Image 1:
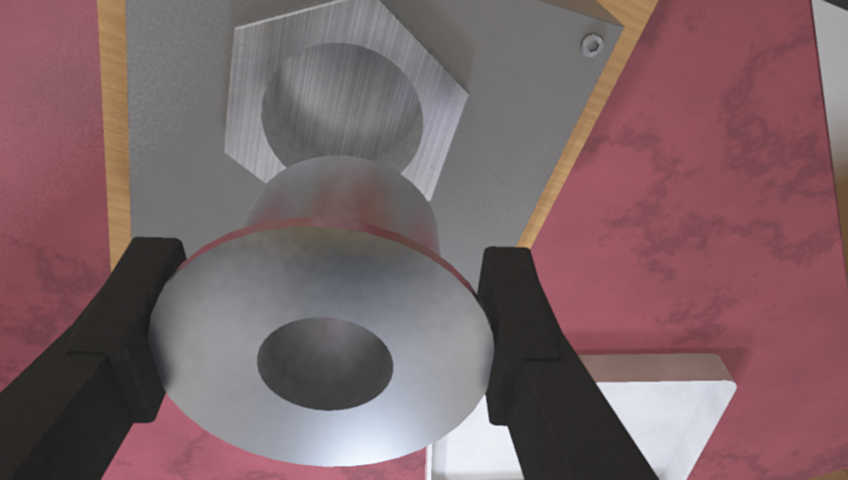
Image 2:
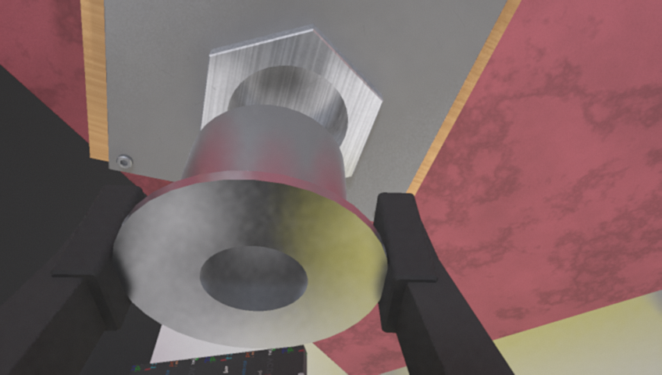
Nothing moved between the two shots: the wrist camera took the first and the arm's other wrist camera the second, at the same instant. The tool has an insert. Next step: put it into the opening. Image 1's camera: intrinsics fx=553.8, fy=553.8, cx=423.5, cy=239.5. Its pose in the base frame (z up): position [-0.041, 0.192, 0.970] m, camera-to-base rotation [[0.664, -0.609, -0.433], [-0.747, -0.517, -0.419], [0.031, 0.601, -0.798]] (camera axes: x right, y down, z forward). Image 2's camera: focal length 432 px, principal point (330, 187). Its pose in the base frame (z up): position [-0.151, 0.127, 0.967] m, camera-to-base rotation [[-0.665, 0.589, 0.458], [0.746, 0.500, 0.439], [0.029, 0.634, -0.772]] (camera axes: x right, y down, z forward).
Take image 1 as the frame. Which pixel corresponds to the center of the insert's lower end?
(344, 241)
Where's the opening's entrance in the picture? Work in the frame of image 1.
(343, 124)
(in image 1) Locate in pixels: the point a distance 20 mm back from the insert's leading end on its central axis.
(333, 312)
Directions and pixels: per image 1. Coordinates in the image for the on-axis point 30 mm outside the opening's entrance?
(329, 193)
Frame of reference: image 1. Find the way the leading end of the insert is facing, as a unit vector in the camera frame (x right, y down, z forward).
[-0.03, -0.57, 0.82]
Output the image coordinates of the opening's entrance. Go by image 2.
(288, 122)
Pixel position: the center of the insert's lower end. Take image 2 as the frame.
(268, 171)
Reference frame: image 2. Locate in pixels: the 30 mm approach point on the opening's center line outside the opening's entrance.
(282, 183)
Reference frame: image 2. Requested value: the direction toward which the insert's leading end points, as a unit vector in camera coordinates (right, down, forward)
[-0.03, -0.66, 0.75]
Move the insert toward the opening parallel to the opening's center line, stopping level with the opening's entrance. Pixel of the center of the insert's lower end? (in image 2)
(278, 100)
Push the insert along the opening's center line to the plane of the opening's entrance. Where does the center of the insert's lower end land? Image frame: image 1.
(356, 153)
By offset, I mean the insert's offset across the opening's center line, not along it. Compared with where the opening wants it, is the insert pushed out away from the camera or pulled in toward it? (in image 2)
Pulled in
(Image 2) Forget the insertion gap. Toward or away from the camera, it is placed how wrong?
Too much toward the camera
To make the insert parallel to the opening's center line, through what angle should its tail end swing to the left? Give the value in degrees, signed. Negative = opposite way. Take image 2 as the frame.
0
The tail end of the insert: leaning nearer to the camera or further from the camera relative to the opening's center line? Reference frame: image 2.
further
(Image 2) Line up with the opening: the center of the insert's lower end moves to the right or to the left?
right
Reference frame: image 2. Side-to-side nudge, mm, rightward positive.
4 mm
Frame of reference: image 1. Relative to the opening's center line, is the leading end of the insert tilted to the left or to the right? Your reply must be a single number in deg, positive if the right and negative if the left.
0
